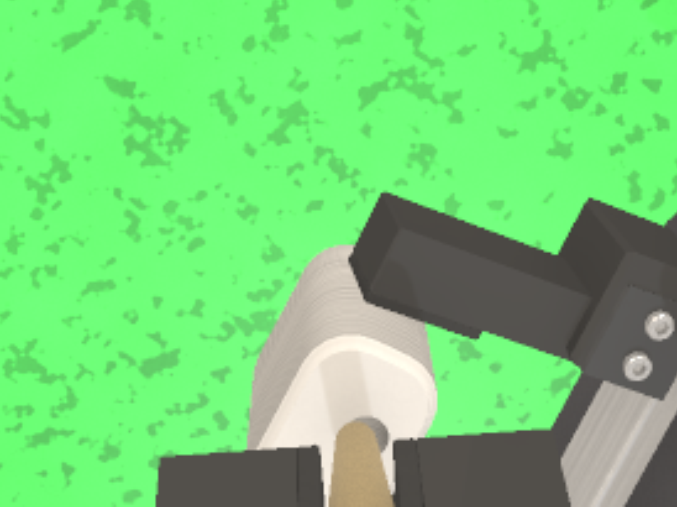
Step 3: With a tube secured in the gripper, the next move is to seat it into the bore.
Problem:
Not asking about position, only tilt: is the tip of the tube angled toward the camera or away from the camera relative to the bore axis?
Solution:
Away

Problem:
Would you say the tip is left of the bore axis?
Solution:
Yes

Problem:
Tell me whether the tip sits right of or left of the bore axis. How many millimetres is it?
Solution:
Left, 1.6 mm

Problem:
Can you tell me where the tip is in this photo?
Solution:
(356, 443)

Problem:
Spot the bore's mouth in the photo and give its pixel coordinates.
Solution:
(366, 437)

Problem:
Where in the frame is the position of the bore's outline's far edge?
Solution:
(367, 458)

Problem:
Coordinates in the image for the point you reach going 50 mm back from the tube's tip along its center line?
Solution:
(358, 478)

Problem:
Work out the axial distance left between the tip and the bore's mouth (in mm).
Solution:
1.5 mm

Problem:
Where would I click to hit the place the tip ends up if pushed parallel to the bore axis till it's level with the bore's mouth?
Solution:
(355, 438)
